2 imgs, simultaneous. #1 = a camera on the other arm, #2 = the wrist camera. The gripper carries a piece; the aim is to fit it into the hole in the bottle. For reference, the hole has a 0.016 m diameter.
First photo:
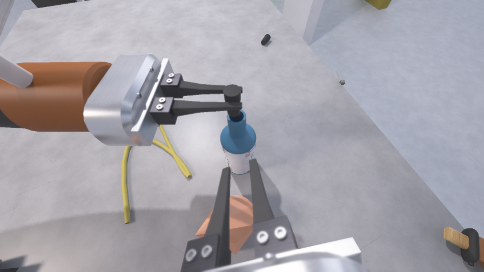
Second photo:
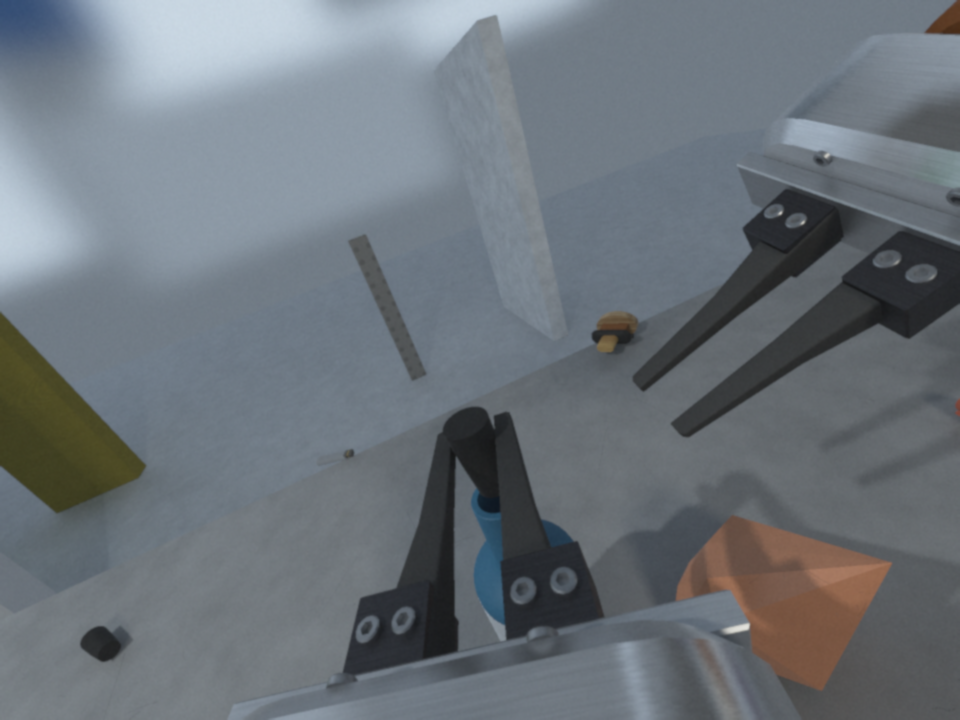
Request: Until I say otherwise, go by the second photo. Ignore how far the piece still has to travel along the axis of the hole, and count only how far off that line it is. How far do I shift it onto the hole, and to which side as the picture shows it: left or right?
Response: 0.9 mm to the left

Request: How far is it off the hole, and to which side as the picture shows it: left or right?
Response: 0.9 mm to the right

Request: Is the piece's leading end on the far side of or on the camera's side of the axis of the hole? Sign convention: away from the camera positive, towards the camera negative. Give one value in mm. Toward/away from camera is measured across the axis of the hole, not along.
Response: -2.6

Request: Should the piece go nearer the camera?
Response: No
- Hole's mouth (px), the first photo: [236, 116]
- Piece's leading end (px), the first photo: [233, 112]
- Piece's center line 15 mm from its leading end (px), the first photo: [232, 101]
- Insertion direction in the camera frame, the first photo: [0.02, 0.51, 0.86]
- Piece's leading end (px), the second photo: [495, 483]
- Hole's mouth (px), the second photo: [497, 495]
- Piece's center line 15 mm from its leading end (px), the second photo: [480, 453]
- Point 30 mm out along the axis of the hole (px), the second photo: [473, 435]
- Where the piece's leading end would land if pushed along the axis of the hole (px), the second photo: [501, 499]
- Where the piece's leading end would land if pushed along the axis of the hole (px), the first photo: [234, 117]
